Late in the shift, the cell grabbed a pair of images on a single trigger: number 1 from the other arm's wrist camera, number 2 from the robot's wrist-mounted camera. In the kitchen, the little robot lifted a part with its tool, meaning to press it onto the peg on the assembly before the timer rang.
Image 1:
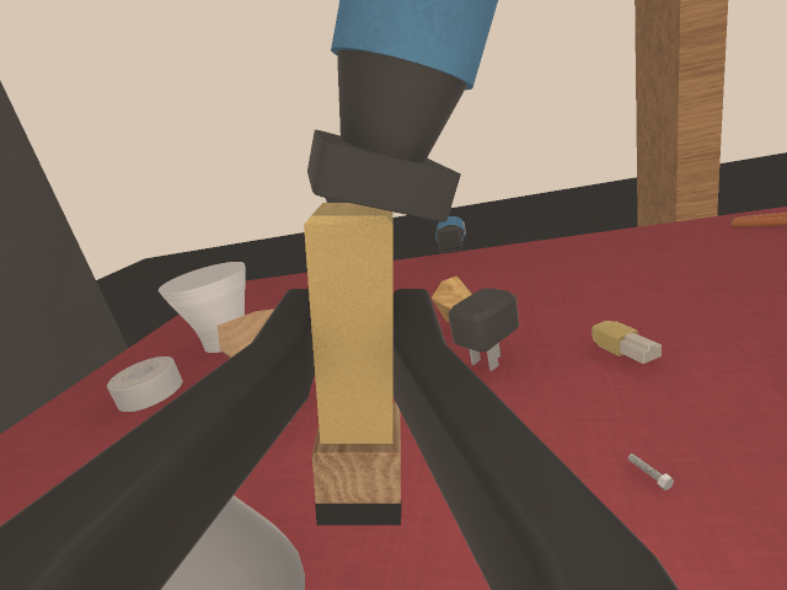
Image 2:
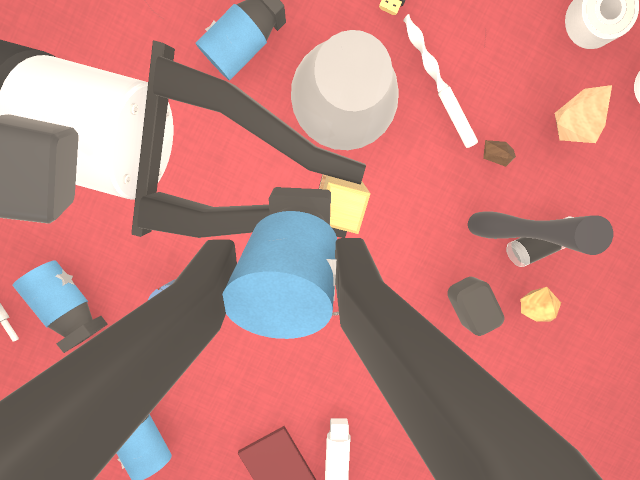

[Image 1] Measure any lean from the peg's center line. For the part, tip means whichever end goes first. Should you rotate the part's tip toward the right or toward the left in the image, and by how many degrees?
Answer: Toward the right, 14°
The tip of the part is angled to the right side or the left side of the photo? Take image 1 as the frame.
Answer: It is angled to the left side.
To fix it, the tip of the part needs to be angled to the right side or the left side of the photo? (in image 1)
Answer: It needs to be angled to the right side.
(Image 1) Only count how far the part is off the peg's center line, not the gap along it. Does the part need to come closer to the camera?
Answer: No.
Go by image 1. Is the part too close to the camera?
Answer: Yes.
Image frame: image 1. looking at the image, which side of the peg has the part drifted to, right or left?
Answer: right
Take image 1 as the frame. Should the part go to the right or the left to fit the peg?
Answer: It should go to the left.
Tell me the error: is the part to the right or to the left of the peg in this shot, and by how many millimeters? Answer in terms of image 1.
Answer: To the right, 4.3 millimeters
